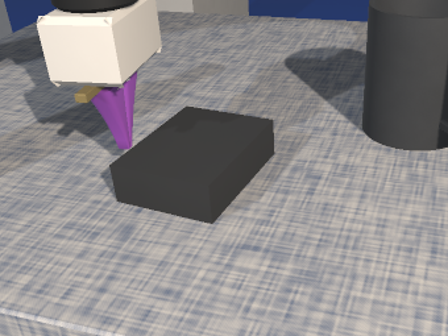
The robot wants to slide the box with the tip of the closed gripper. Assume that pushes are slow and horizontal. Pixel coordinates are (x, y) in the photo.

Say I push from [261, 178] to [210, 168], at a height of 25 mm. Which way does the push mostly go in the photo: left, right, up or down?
left

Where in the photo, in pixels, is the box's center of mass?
[198, 159]

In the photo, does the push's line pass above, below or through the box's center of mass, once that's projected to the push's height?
Below it

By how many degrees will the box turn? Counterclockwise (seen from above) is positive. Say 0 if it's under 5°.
-11
